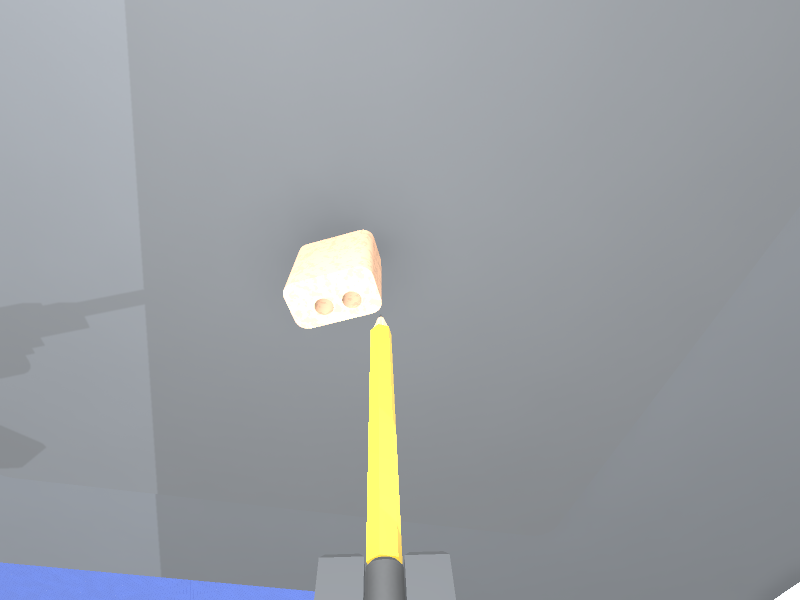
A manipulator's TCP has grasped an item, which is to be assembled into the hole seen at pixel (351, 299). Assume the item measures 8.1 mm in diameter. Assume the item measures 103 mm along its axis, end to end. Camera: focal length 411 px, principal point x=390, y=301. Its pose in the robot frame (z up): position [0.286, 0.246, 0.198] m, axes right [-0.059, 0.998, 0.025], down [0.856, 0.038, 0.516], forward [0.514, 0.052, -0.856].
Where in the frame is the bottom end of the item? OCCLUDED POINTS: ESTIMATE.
x=380, y=315
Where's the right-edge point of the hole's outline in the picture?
x=361, y=300
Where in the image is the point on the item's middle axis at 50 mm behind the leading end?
x=382, y=410
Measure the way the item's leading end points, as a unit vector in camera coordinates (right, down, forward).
[-0.03, -0.54, 0.84]
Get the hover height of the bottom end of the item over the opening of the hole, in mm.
16.8 mm
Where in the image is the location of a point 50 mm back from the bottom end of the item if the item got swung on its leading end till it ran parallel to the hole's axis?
x=381, y=406
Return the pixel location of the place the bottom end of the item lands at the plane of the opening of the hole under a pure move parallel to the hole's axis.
x=380, y=294
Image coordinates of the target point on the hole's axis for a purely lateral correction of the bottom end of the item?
x=349, y=321
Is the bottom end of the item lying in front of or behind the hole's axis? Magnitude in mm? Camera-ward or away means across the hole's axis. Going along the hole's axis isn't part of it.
in front, 3.6 mm
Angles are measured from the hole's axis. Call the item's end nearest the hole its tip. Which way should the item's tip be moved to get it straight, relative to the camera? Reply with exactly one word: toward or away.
away
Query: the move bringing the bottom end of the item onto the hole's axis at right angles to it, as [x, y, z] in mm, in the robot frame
[3.5, -12.4, 0.0]
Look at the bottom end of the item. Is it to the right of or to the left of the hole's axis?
right
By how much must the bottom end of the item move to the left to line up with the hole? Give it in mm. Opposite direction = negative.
12.4
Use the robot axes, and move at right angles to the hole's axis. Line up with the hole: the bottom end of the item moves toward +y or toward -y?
-y
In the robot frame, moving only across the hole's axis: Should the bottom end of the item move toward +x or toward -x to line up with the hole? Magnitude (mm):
+x, 3.5 mm
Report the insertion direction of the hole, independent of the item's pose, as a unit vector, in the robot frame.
[0.00, 0.00, -1.00]
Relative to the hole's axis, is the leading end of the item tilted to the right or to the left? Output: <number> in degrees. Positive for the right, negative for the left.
0
